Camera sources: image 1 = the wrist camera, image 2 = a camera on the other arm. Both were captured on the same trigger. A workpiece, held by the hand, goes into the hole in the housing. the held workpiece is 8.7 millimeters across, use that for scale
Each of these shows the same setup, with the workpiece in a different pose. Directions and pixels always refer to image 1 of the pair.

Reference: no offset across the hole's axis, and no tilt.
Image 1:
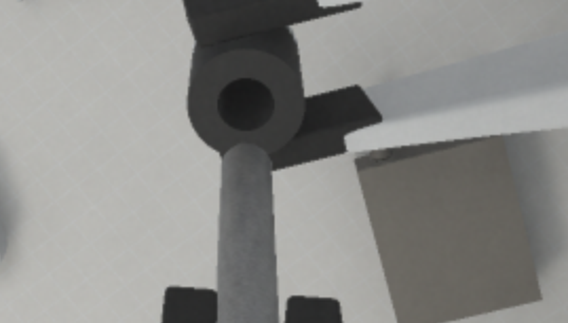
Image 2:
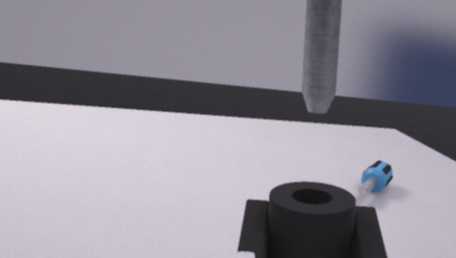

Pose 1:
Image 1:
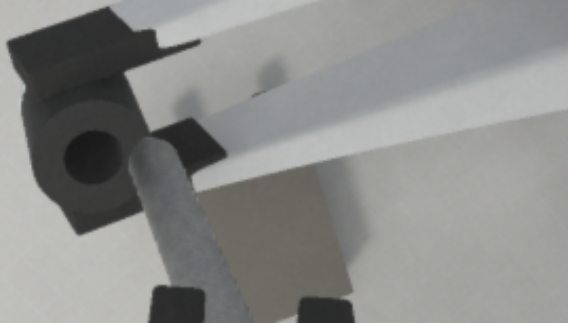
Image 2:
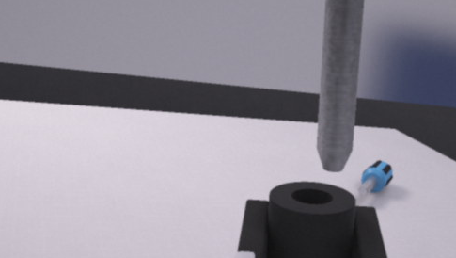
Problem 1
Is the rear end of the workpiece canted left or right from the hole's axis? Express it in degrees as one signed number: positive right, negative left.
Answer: 0.0

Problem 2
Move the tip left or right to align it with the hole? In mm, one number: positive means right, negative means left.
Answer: -9.6

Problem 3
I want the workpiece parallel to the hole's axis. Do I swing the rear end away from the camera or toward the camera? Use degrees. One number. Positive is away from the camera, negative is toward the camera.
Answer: 0.0

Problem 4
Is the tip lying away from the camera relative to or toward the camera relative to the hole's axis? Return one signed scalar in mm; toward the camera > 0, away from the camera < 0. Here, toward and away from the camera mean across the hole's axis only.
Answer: 3.4

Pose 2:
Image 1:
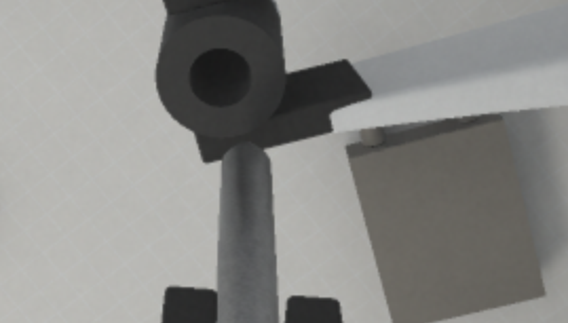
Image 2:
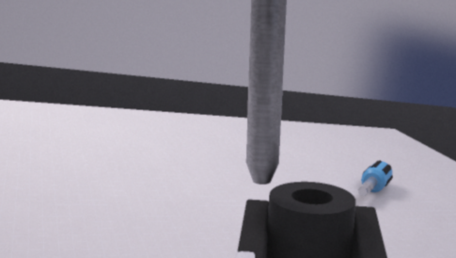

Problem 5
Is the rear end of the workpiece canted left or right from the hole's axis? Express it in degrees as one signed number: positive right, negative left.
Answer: 0.0

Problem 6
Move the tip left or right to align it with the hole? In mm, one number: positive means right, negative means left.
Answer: -4.8

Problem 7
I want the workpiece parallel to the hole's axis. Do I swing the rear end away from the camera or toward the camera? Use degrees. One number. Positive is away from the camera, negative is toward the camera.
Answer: 0.0

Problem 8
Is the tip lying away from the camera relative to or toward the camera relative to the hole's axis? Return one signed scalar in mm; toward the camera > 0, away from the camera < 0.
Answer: -12.8

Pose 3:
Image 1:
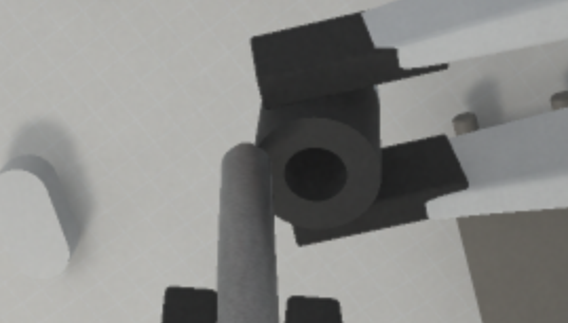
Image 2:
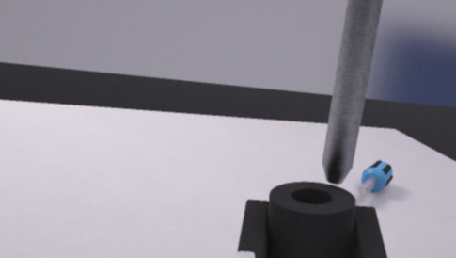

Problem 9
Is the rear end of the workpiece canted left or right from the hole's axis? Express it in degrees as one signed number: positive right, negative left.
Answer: 4.5

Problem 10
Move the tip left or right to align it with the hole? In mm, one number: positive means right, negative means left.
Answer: 12.5

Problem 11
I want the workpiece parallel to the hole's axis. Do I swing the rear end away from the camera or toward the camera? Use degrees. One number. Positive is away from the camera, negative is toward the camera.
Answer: 6.2

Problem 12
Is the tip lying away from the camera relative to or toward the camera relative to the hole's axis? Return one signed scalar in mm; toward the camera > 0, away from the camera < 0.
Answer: 2.9

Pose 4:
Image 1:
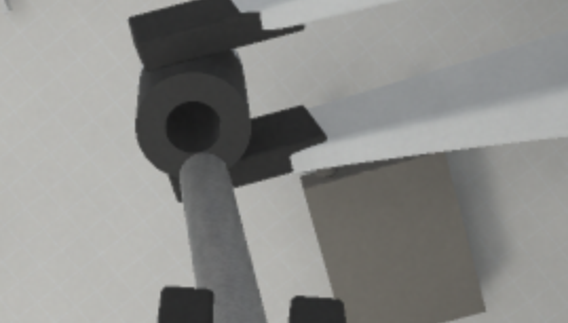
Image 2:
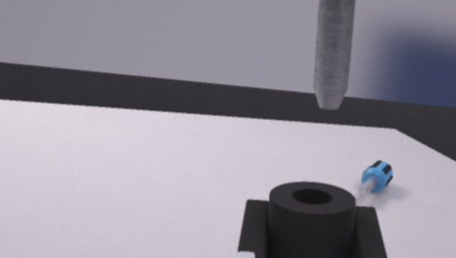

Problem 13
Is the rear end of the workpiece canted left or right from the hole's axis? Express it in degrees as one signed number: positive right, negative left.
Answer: 3.7

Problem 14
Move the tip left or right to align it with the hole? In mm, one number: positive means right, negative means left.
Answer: -1.3

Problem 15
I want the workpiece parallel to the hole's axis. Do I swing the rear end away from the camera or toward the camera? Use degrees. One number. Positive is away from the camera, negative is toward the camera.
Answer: 1.0

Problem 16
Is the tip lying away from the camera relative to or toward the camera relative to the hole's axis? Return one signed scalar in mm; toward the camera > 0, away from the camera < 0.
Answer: 3.0
